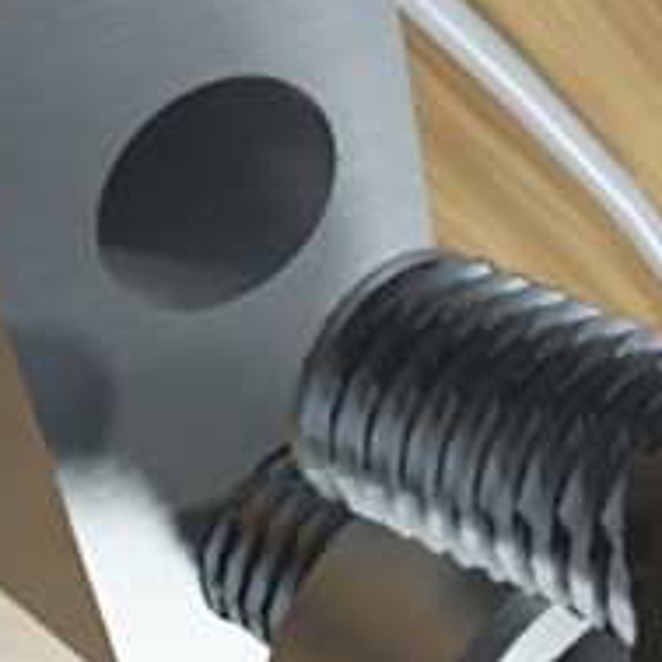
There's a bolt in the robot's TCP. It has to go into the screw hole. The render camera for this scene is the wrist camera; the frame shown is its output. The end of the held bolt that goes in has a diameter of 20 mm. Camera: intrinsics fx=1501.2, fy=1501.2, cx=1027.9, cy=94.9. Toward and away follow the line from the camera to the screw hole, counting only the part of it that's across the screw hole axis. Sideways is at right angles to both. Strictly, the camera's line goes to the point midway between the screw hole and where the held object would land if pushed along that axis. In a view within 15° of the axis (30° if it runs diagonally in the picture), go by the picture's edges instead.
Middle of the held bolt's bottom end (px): (393, 368)
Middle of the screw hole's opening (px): (225, 194)
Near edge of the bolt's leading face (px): (319, 326)
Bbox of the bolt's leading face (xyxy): [290, 252, 483, 485]
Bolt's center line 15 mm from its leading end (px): (550, 437)
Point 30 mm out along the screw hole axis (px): (485, 346)
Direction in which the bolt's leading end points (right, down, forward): [-0.90, -0.26, 0.36]
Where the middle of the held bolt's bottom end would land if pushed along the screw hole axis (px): (213, 257)

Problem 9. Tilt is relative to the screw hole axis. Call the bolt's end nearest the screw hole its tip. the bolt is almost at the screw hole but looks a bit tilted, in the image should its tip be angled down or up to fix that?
its tip should be angled up.

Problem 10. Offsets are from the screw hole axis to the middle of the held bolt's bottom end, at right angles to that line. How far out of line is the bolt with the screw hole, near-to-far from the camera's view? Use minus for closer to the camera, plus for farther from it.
+3.1 mm

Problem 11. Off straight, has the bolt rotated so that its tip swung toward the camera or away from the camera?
Toward the camera

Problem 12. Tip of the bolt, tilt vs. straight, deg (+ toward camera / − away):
2°
